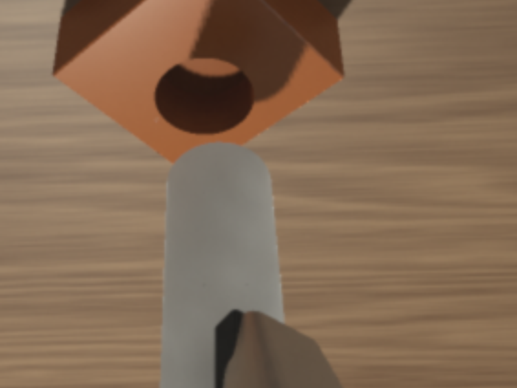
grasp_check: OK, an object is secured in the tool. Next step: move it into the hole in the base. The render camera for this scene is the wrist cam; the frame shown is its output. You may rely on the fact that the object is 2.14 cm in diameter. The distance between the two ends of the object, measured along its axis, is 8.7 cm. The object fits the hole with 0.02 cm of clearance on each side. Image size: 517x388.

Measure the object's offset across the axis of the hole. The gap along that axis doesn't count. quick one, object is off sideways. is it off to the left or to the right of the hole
to the right

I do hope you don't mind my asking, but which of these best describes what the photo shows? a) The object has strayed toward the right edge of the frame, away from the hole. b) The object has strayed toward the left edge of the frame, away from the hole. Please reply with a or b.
a

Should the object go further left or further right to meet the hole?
left

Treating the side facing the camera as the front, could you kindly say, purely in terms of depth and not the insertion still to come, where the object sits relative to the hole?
Behind it

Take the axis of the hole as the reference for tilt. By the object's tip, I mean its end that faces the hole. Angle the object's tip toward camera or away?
toward

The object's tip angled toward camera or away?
away
